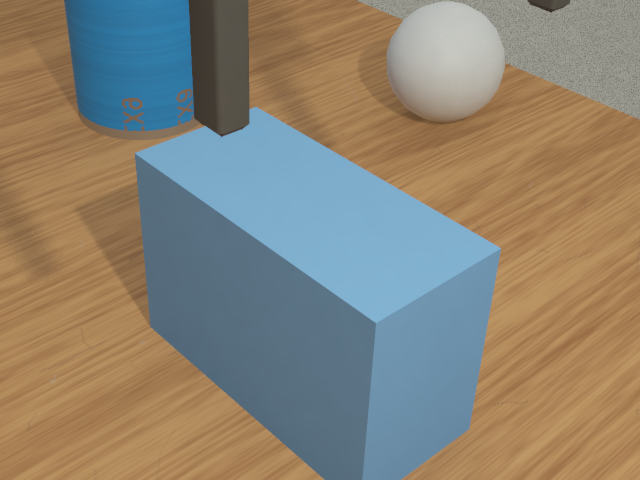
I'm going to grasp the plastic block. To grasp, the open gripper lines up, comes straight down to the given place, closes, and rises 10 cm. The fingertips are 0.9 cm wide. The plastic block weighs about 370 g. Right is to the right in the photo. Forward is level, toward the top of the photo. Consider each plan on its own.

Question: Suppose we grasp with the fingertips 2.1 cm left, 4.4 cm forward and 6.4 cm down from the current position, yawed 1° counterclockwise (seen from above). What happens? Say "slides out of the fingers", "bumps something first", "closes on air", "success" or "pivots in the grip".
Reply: closes on air

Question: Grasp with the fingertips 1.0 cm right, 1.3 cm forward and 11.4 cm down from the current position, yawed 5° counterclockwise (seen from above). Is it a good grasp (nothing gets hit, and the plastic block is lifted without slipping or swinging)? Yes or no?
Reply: Yes

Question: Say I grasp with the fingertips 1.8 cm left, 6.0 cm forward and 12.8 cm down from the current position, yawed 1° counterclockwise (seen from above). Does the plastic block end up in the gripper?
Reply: Yes

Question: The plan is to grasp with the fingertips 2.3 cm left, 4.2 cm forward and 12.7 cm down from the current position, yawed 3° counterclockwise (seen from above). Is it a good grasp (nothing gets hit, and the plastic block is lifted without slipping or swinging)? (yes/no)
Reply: yes

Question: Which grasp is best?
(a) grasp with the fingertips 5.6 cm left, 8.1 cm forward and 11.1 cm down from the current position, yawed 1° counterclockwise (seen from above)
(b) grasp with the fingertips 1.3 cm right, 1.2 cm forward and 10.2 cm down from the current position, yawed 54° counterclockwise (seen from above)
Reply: (a)

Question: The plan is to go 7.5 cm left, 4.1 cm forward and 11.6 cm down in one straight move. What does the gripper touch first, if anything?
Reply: The plastic block
